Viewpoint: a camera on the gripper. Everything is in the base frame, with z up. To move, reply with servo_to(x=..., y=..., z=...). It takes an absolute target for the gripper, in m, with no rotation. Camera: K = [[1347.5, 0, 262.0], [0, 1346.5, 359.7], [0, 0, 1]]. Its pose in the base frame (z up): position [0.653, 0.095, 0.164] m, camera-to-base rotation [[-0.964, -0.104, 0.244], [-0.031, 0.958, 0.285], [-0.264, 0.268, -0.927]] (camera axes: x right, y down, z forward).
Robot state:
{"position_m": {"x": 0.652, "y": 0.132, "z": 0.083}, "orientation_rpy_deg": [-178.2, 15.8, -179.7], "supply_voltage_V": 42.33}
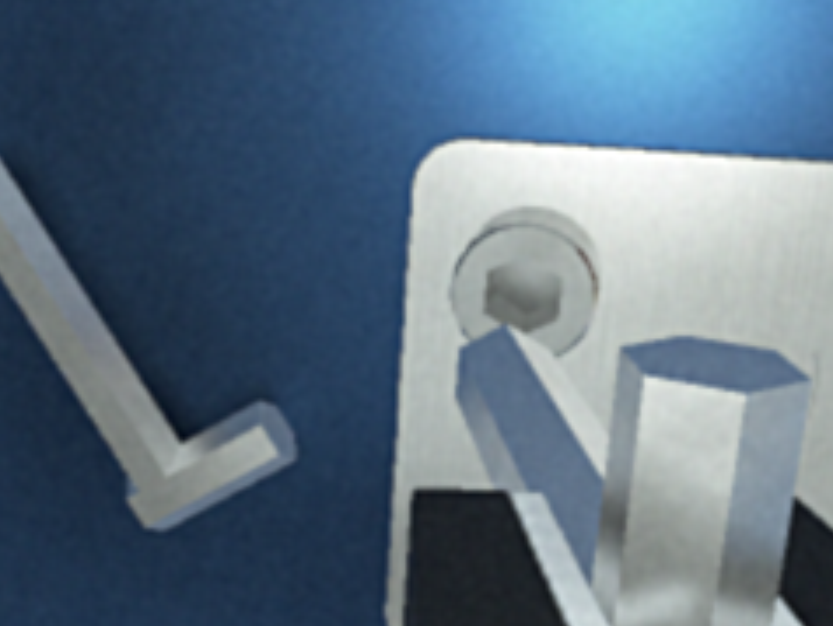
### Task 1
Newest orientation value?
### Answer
[-178.2, 15.8, -179.7]
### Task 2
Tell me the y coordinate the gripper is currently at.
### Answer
0.132
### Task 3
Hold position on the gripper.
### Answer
servo_to(x=0.652, y=0.132, z=0.083)
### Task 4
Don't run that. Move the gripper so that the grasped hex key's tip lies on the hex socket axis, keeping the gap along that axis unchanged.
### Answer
servo_to(x=0.653, y=0.133, z=0.083)
